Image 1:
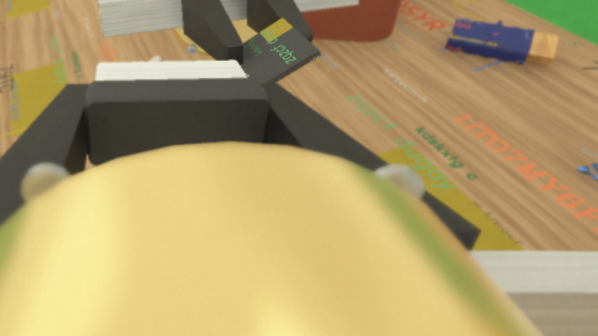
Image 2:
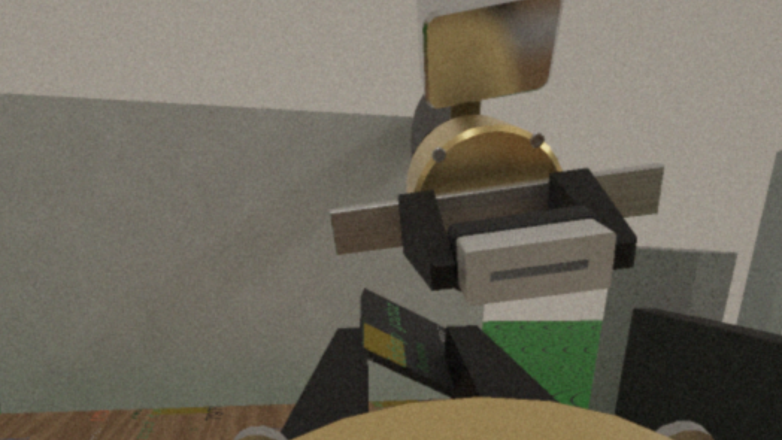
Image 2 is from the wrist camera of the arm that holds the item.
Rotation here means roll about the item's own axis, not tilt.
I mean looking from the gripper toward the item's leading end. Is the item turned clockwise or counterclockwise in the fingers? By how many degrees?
Clockwise, 29 degrees

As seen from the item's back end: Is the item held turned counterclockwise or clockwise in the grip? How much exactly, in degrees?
Clockwise, 29 degrees

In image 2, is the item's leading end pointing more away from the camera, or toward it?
Away

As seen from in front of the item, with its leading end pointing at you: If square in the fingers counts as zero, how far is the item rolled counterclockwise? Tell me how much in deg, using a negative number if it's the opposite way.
29

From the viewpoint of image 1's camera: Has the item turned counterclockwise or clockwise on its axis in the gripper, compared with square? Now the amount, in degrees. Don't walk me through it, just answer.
Counterclockwise, 29 degrees
